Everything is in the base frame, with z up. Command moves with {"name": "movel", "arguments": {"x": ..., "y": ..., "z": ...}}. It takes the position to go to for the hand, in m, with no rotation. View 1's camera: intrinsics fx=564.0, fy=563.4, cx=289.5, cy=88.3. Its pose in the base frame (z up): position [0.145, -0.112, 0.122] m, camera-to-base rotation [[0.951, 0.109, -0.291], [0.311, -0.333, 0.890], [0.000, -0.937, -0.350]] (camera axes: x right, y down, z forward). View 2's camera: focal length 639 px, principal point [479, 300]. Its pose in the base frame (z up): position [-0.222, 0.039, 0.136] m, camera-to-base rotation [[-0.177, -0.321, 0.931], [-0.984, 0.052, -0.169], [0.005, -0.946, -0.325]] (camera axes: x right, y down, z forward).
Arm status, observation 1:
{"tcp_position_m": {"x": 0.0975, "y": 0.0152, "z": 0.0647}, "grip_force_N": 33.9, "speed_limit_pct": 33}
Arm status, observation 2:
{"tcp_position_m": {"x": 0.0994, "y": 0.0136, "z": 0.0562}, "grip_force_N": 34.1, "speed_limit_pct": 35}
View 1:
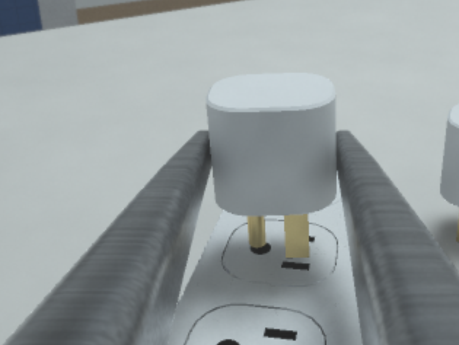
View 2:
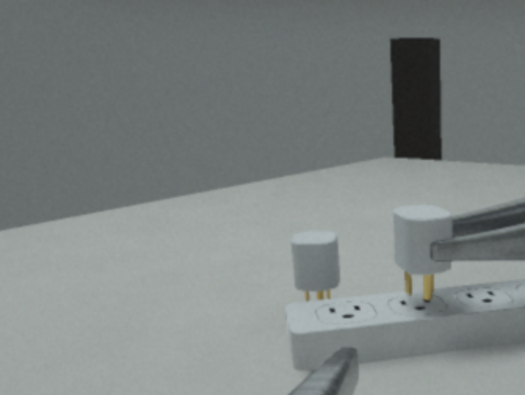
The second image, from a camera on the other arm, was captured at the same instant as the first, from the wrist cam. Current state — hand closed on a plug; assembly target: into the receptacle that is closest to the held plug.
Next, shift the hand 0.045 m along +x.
{"name": "movel", "arguments": {"x": 0.1444, "y": 0.0136, "z": 0.0562}}
